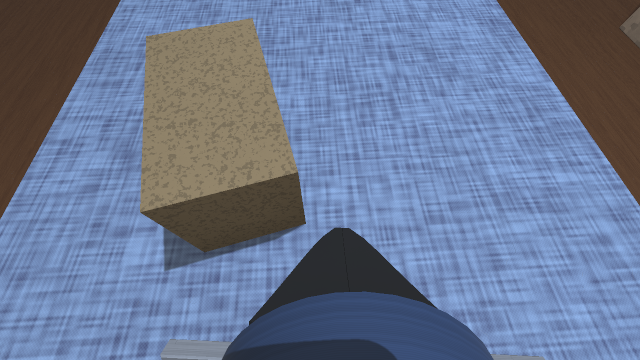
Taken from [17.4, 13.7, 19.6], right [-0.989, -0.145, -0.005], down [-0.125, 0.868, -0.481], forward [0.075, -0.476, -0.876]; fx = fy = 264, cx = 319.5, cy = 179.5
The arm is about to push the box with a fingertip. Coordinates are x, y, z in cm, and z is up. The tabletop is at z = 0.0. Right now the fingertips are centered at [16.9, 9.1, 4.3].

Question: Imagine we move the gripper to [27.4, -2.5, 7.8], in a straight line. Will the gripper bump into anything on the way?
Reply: Yes.

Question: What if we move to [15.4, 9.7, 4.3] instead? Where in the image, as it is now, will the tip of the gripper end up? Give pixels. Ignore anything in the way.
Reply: [365, 252]

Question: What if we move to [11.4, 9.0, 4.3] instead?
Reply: [437, 250]

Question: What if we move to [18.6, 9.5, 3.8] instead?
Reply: [311, 242]

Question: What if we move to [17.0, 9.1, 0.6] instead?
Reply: [336, 253]
